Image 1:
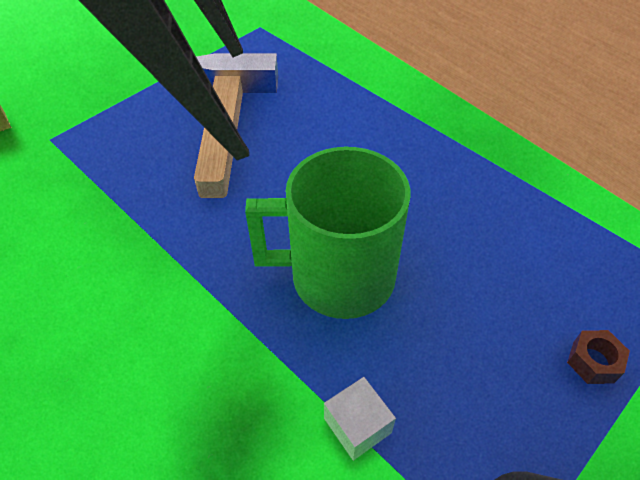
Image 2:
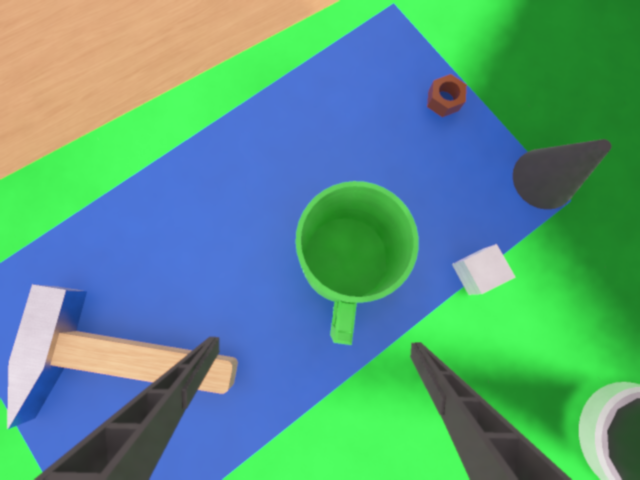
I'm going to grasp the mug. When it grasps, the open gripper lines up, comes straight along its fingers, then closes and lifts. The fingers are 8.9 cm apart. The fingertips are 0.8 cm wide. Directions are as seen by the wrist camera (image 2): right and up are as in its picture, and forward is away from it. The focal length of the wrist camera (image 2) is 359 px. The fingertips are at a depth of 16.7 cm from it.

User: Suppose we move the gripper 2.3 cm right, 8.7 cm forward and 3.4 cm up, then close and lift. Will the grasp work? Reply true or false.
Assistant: true

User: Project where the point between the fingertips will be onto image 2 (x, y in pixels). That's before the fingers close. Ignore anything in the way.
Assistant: (349, 262)

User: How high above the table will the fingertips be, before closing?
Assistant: 7.6 cm
